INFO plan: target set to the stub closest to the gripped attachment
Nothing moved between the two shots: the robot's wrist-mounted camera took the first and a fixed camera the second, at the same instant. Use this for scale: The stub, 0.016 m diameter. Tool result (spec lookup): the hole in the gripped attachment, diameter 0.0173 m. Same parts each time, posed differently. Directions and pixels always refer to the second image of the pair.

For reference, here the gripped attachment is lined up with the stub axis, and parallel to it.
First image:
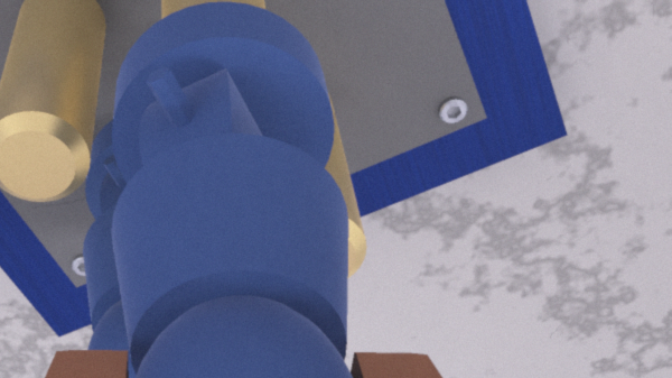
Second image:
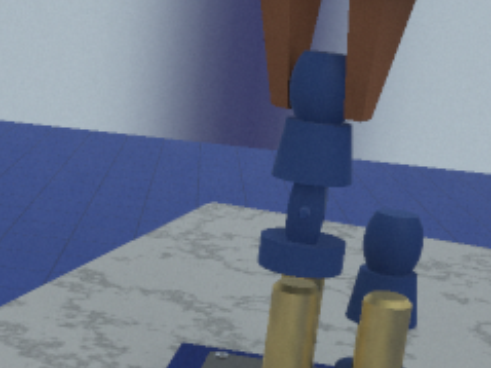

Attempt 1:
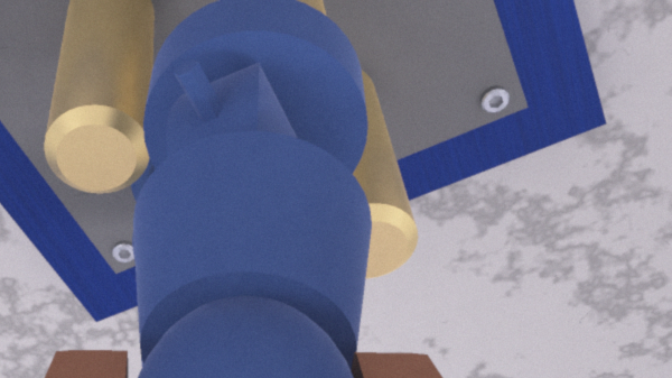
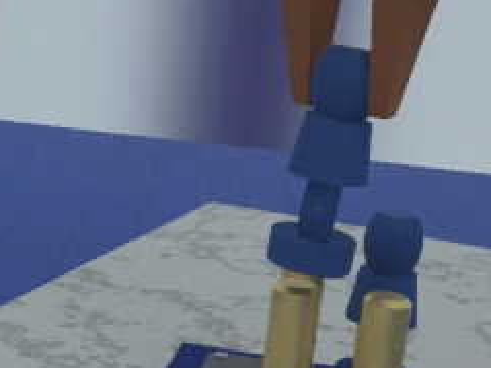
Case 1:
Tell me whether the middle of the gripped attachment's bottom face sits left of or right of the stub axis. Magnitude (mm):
2.7 mm right

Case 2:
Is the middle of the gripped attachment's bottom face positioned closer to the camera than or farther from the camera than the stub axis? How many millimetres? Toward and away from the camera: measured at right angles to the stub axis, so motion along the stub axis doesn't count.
3.8 mm closer

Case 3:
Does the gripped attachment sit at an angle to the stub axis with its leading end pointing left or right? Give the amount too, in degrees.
4° left
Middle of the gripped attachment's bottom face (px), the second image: (308, 263)
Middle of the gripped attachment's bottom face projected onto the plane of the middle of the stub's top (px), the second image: (305, 286)
